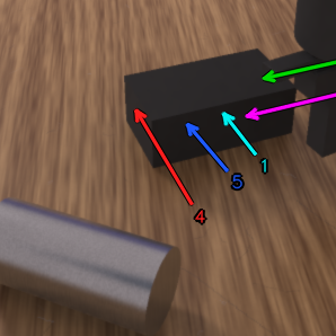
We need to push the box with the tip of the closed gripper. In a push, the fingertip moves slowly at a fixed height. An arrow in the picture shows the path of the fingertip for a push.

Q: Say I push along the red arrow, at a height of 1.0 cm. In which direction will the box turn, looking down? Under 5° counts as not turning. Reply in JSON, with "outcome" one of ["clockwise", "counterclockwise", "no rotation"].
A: {"outcome": "clockwise"}
